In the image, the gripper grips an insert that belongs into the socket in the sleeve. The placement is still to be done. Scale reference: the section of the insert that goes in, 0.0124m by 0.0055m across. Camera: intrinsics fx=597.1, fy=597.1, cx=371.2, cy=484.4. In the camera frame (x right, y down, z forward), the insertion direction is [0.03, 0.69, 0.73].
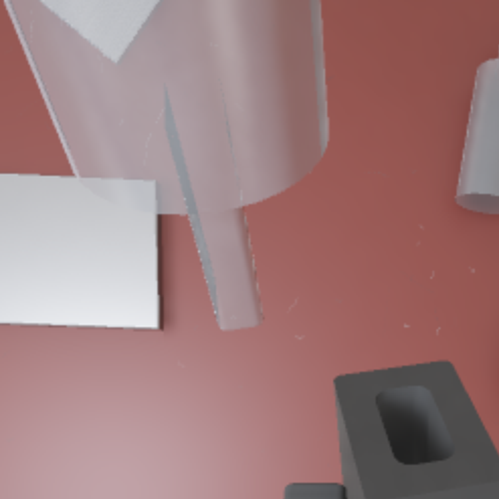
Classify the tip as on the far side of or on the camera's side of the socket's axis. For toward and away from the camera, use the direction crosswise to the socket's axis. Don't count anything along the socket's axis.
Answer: far side

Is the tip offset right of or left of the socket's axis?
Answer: left

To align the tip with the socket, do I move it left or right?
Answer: right

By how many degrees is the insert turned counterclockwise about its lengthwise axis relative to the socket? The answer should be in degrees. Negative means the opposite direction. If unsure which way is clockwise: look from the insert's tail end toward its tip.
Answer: 0

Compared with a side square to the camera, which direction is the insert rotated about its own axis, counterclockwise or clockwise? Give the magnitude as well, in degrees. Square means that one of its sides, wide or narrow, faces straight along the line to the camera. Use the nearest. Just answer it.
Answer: clockwise, 3°

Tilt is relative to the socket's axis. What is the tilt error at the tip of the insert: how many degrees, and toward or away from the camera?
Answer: 8° away from the camera
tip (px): (238, 298)
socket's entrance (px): (413, 422)
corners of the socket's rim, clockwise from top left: (372, 391), (426, 383), (459, 457), (397, 467)
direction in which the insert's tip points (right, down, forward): [0.01, 0.59, 0.81]
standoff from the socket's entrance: 9 mm
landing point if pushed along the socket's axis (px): (251, 361)
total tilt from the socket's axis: 8°
